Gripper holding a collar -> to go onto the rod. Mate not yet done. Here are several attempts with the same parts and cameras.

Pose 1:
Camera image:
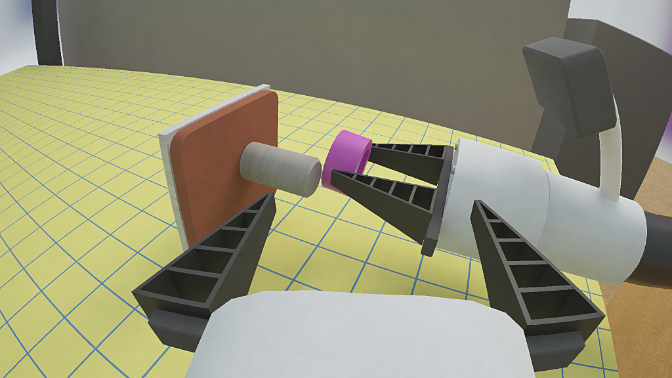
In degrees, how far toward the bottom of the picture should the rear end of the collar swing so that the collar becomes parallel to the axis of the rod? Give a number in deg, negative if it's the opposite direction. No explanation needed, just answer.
-5.9
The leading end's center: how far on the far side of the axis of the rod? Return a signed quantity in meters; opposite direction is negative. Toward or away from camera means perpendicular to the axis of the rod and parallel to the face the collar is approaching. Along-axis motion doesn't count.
0.0183
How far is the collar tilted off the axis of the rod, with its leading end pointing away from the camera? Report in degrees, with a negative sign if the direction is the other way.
-4.4
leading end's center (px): (333, 158)

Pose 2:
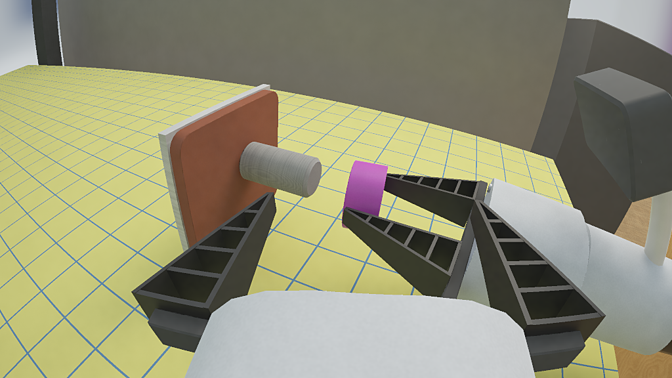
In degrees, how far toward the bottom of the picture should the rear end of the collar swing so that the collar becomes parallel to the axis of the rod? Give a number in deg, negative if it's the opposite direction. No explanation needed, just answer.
5.1
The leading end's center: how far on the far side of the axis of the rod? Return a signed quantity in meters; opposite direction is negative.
-0.0013
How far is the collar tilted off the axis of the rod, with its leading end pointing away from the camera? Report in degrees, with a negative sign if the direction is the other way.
-6.9
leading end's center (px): (349, 193)

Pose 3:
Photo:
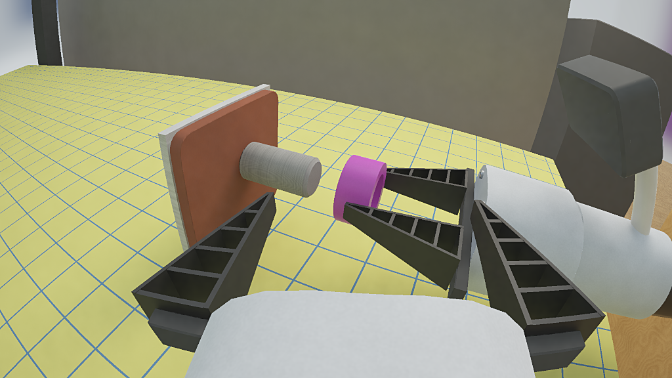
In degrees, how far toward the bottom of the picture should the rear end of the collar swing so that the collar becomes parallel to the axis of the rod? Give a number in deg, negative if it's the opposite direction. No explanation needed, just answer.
0.0
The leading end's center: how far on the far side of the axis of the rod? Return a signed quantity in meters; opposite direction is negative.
0.0000
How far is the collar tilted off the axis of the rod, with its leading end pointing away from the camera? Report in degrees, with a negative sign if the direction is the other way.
0.0
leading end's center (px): (345, 187)

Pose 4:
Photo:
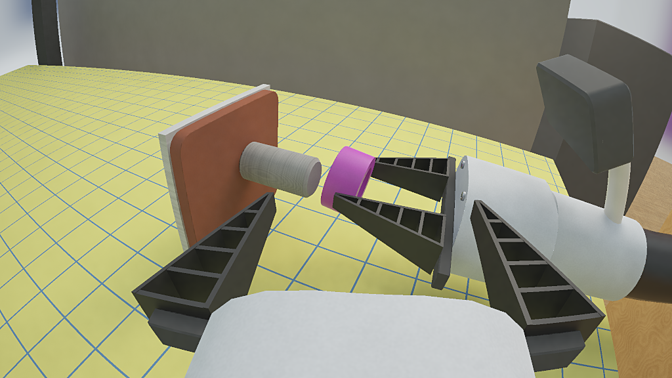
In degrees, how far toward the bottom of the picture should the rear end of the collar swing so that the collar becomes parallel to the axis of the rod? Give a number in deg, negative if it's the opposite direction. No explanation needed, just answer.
-6.9
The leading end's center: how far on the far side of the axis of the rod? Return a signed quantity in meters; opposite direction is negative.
0.0078
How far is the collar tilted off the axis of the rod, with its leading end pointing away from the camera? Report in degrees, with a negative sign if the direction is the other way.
-4.9
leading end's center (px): (334, 175)

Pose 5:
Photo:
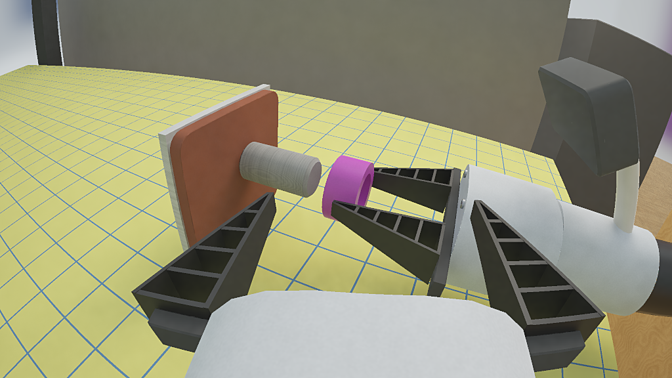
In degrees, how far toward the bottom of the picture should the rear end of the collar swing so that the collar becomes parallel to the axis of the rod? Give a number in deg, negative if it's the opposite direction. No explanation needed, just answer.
0.0
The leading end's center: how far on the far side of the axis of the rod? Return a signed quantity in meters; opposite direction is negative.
0.0073
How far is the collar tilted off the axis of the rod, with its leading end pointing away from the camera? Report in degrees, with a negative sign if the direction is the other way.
0.0
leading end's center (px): (334, 186)

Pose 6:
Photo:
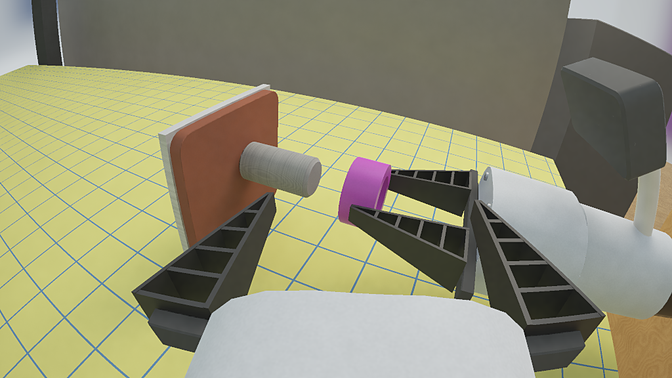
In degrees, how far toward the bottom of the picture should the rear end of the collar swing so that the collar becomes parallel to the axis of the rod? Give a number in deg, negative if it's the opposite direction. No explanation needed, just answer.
0.1
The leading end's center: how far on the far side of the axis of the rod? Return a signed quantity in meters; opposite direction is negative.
0.0003
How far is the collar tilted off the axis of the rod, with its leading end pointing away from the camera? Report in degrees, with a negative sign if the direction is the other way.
-0.2
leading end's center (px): (350, 189)

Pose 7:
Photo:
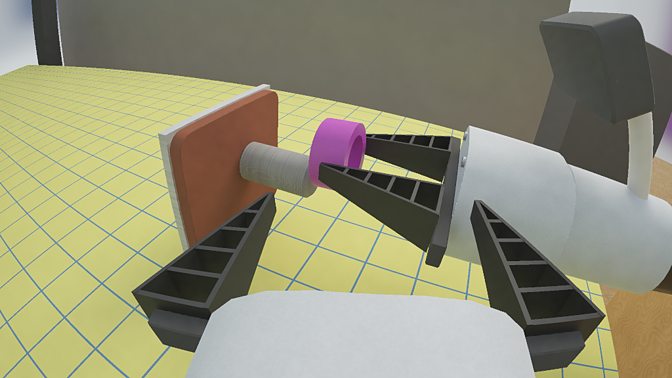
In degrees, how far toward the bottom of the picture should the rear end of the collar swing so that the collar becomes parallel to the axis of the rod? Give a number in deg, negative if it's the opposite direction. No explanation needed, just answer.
2.6
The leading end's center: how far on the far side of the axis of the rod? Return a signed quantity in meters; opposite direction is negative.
-0.0103
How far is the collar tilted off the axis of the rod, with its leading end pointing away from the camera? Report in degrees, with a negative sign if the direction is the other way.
1.6
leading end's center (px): (323, 152)

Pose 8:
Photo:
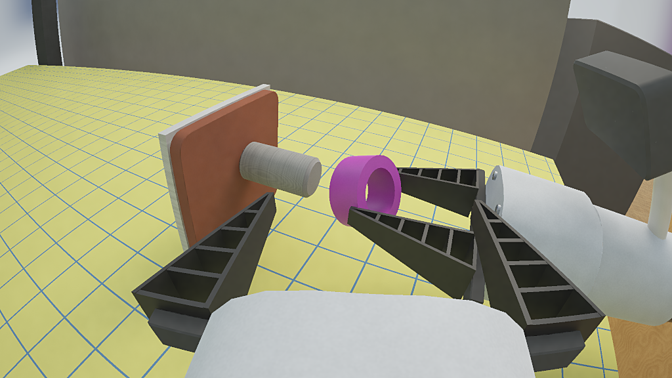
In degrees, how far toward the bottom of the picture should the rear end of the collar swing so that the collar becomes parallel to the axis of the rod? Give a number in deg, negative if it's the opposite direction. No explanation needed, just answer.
9.8
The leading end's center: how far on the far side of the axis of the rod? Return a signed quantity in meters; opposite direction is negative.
-0.0070
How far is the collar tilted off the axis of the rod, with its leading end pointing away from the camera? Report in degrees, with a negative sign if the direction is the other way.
28.6
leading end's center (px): (353, 191)
